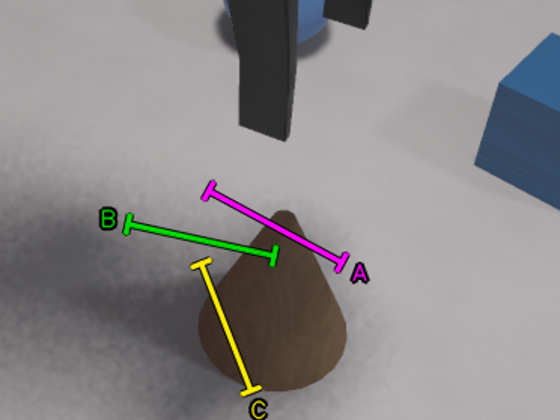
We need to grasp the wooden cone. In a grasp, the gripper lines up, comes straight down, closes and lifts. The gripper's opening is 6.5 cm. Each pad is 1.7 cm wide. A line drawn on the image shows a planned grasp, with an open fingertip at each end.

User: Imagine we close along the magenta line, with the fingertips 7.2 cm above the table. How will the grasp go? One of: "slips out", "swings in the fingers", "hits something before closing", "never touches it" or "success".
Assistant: success
